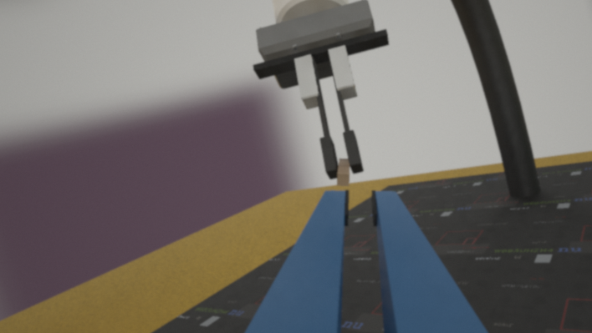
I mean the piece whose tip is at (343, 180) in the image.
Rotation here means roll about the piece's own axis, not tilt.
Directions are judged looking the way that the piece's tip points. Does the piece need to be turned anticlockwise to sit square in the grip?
No
